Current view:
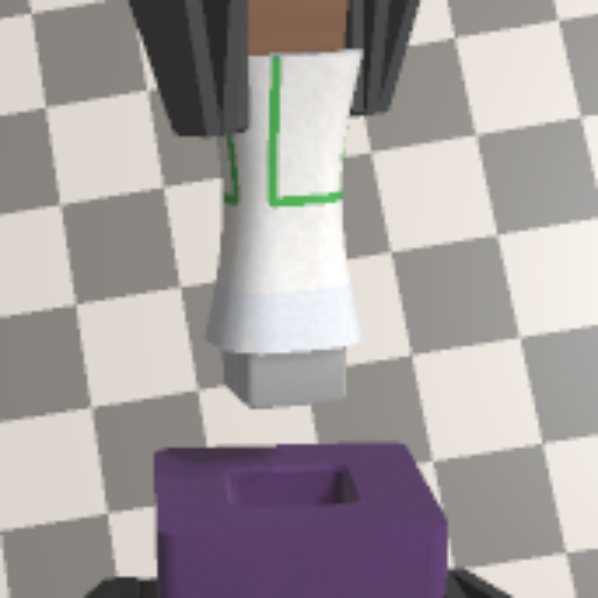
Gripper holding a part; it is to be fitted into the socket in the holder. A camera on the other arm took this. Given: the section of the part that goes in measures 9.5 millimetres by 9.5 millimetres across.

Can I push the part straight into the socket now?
No. Twist the part 13 degrees clockwise, as seen from its tail end. Move the part 5.2 mm toward the viewer. Then guide it straight in.

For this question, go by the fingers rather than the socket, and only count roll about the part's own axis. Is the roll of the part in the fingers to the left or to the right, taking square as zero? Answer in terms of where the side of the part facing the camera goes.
Left

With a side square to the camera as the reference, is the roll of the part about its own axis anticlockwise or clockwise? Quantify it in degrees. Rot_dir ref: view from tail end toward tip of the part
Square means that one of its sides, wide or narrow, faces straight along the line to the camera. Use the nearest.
Anticlockwise, 18 degrees
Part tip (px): [283, 393]
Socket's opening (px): [289, 484]
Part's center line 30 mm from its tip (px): [280, 74]
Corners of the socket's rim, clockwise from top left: [228, 468], [341, 465], [356, 501], [234, 505]
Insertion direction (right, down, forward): [0.04, 0.97, 0.24]
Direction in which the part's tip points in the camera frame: [0.04, 0.97, 0.24]
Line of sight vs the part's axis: 74 degrees
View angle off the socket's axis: 72 degrees
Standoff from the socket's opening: 7.4 mm
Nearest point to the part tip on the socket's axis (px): [289, 408]
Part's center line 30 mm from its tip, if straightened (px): [280, 74]
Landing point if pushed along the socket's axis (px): [284, 467]
